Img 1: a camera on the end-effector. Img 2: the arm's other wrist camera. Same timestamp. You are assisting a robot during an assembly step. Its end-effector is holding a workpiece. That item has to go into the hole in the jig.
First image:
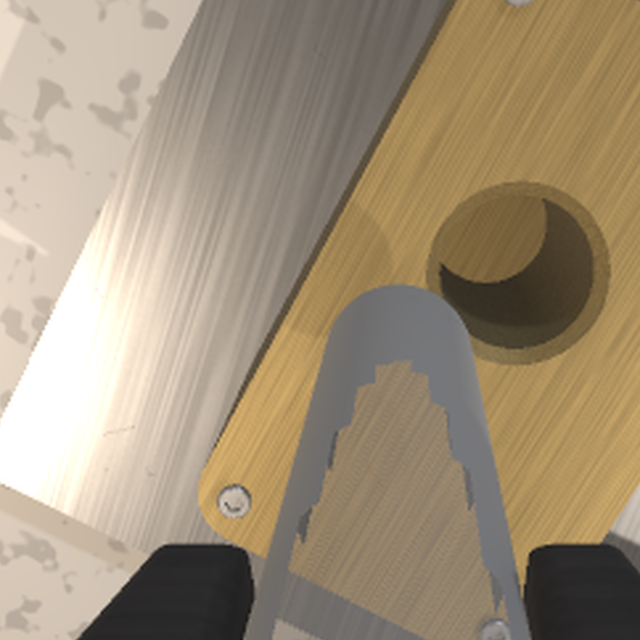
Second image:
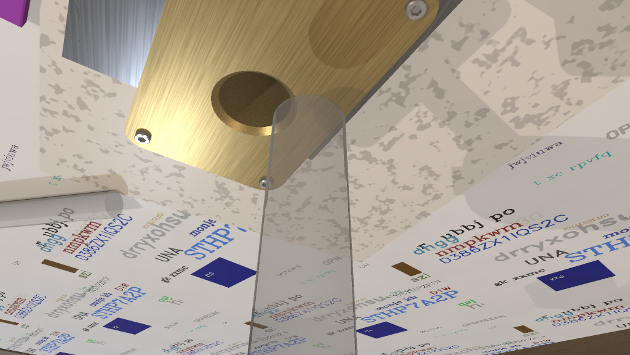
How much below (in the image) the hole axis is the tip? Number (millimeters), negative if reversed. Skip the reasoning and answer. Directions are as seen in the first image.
7.2
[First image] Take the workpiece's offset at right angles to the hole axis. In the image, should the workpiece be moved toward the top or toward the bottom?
Top
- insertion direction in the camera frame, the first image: [-0.02, -0.32, 0.95]
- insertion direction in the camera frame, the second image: [0.03, -0.79, 0.61]
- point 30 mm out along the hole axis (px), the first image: (549, 327)
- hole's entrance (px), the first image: (518, 275)
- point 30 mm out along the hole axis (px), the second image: (238, 197)
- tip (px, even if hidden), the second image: (309, 119)
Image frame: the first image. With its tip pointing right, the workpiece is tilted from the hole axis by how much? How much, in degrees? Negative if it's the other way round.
1
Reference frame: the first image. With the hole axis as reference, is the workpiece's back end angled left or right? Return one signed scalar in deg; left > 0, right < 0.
1
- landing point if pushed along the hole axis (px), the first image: (398, 332)
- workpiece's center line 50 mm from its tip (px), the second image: (303, 337)
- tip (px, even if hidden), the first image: (398, 354)
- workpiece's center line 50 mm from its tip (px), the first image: (393, 514)
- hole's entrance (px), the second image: (254, 105)
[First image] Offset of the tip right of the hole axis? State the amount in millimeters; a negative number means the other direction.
-15.0
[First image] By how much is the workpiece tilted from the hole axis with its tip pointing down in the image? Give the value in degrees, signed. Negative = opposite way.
-1
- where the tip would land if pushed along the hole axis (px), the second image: (310, 87)
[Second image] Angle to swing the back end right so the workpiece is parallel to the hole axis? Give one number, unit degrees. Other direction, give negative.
-1
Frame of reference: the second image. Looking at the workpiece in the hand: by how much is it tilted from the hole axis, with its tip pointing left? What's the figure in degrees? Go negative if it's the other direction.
1
